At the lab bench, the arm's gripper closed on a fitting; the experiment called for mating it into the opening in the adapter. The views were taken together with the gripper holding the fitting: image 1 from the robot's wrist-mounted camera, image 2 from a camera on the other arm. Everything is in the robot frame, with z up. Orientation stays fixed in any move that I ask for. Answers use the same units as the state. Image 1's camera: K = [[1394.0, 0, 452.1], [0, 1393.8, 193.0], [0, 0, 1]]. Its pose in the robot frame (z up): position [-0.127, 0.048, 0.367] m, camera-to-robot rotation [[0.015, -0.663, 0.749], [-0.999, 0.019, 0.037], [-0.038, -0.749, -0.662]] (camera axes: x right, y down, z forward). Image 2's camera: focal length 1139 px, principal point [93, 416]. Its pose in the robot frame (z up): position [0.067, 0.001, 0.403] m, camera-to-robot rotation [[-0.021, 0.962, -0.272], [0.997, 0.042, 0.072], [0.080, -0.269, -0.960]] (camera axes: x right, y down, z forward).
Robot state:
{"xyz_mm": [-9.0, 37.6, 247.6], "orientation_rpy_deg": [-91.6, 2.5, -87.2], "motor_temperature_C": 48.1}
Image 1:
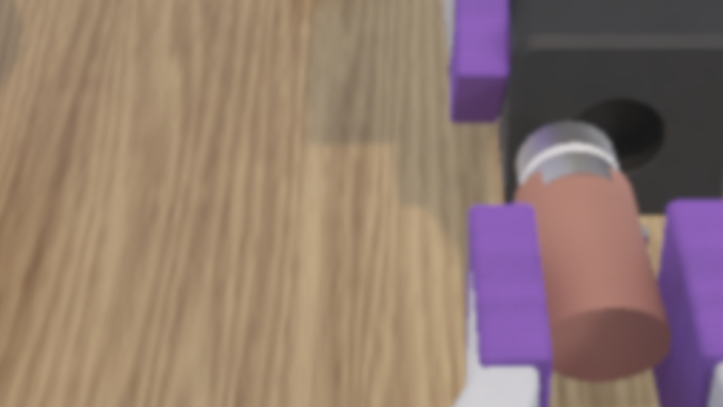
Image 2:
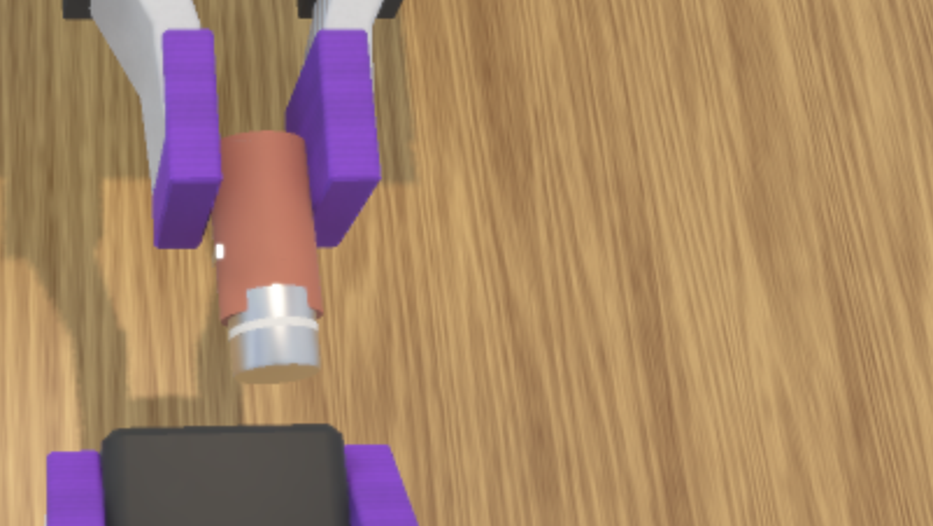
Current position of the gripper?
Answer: [-9.0, 37.6, 247.6]
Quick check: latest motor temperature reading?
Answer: 48.1 C
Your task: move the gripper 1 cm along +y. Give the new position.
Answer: [-9.0, 47.6, 247.6]
